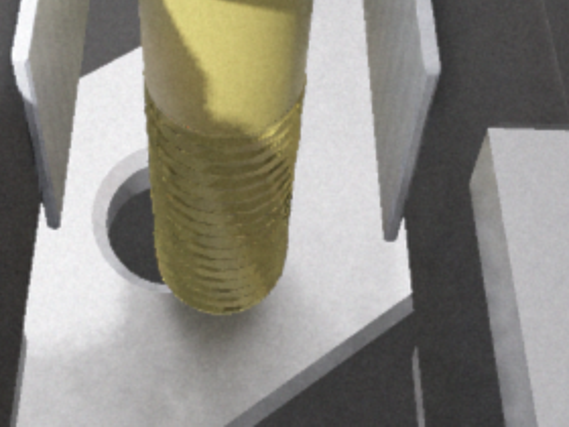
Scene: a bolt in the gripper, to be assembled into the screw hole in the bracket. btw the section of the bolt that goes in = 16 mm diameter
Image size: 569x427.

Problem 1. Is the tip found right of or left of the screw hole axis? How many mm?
right, 6.3 mm

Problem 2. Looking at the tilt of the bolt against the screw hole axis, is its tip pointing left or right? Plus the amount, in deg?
right, 2 degrees
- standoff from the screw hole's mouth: 4.7 mm
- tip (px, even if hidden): (220, 251)
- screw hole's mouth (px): (171, 214)

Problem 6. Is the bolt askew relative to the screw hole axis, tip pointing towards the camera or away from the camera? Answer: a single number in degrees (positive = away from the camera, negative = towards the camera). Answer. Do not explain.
0

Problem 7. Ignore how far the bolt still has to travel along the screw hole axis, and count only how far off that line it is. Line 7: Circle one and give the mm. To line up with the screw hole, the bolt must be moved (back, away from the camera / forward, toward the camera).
Back, away from the camera, 6.6 mm
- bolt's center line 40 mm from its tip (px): (224, 59)
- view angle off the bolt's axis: 25 degrees
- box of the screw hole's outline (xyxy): [106, 155, 236, 278]
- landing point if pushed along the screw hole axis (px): (218, 269)
